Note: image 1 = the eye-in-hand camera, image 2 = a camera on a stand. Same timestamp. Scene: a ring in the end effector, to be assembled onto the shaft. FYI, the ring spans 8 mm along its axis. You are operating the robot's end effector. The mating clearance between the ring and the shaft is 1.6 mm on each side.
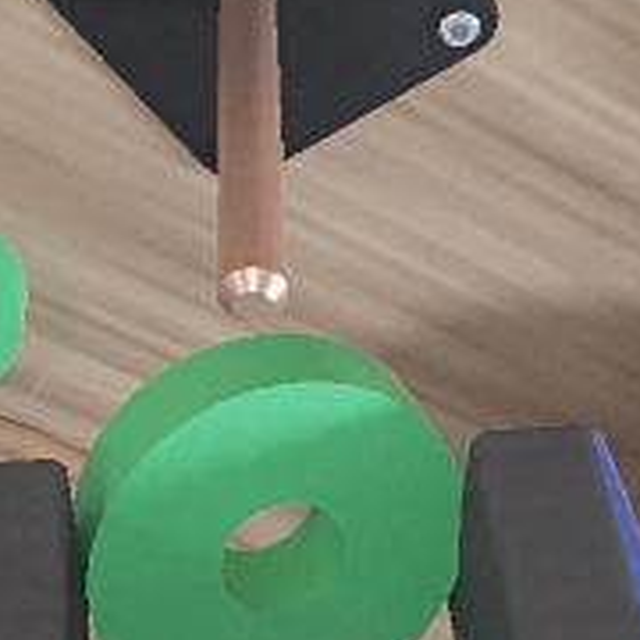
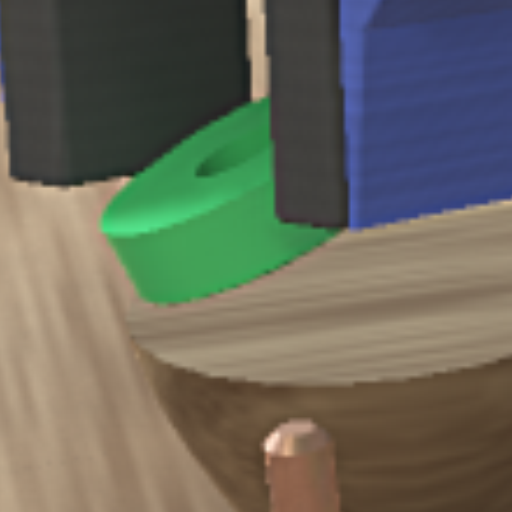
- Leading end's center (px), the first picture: (256, 498)
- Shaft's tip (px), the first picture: (253, 306)
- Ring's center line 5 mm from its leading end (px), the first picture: (272, 535)
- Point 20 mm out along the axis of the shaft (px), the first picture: (256, 472)
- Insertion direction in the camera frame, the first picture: [0.00, -0.55, 0.83]
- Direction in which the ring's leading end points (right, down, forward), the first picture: [-0.25, -0.31, 0.92]
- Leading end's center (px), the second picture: (279, 220)
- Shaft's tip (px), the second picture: (295, 428)
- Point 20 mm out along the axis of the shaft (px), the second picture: (270, 240)
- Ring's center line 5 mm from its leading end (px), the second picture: (255, 177)
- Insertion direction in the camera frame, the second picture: [0.09, 0.89, 0.44]
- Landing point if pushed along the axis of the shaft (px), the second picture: (305, 423)
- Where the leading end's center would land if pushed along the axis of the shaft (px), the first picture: (253, 316)

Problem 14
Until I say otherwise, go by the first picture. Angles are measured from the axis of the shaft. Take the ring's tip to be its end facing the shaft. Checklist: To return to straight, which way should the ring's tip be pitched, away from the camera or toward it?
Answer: The tip should be pitched 15° toward the camera.

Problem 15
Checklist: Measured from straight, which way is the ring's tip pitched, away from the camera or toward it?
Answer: The tip is pitched 15° away from the camera.

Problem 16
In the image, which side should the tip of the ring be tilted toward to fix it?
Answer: Right

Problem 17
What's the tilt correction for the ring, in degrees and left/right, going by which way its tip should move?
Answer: 15° right

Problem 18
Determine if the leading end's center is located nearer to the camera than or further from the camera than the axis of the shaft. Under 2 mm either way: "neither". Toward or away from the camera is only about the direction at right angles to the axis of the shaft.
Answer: neither

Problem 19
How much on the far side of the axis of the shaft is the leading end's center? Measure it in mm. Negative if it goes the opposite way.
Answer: 1.4
